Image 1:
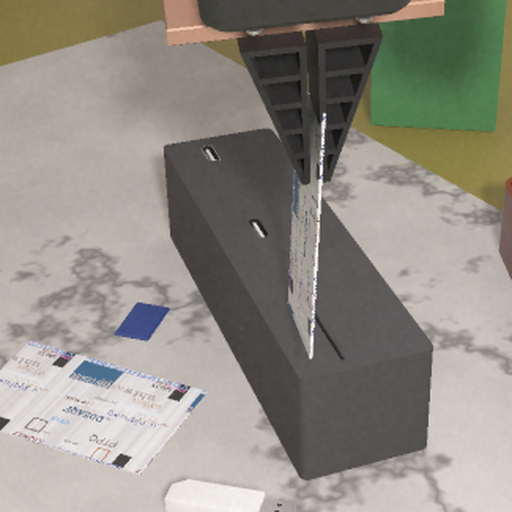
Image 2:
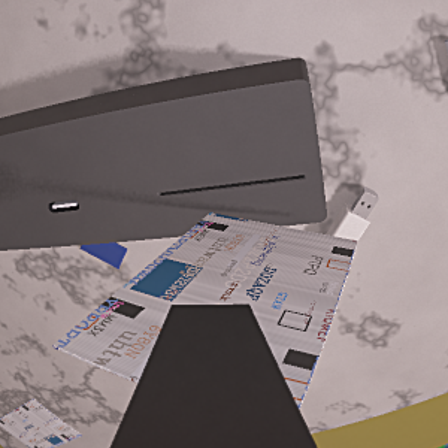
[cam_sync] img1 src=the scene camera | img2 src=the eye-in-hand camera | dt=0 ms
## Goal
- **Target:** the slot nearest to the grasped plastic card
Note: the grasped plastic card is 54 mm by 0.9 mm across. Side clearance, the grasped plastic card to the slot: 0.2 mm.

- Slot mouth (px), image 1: x=316, y=318
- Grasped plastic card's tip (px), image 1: x=299, y=329
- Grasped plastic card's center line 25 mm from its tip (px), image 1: x=302, y=265
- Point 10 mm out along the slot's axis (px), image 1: x=316, y=297
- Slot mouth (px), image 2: x=229, y=186
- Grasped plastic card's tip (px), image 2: x=281, y=227
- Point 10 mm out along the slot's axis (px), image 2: x=225, y=198
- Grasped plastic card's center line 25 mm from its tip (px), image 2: x=258, y=258
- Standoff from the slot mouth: 10.1 mm
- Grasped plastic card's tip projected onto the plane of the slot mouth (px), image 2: x=282, y=213
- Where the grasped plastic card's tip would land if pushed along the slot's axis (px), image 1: x=299, y=352
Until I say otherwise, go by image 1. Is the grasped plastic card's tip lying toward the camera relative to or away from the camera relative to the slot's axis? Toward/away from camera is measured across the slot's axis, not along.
Toward
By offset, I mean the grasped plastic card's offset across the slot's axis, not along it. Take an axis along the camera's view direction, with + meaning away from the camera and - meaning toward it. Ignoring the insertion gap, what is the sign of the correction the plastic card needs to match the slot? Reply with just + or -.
+
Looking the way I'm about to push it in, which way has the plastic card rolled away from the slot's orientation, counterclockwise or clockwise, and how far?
Clockwise, 12°.
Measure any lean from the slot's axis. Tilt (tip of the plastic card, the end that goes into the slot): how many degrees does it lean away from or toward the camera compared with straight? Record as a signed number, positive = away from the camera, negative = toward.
-15°
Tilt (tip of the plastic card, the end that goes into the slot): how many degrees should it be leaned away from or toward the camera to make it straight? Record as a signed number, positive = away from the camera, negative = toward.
15°
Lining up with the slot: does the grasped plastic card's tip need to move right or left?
Right
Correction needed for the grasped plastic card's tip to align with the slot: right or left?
Right
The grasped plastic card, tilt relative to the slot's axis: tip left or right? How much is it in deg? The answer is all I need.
3° left
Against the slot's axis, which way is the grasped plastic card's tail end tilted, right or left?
Right
